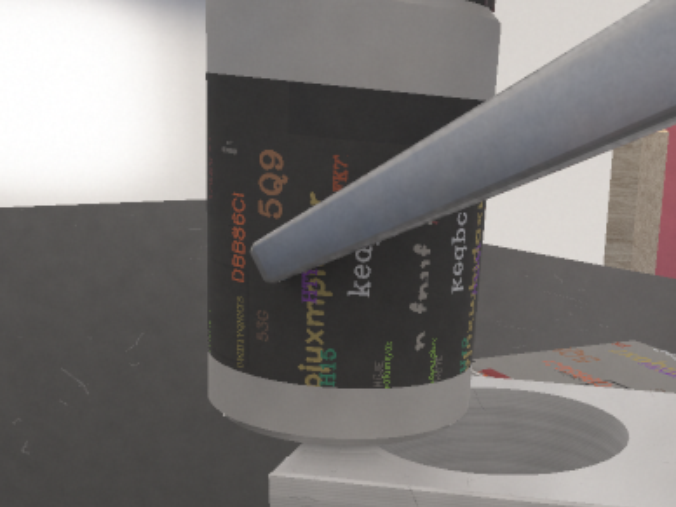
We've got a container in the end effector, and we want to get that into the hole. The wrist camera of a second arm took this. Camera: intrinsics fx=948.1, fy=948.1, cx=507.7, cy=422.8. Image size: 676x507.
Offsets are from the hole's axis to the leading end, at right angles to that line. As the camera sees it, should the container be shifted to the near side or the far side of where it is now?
the near side

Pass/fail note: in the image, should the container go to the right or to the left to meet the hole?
To the right

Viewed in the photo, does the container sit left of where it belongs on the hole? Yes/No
Yes

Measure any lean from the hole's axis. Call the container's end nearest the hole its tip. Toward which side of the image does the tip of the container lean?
Left
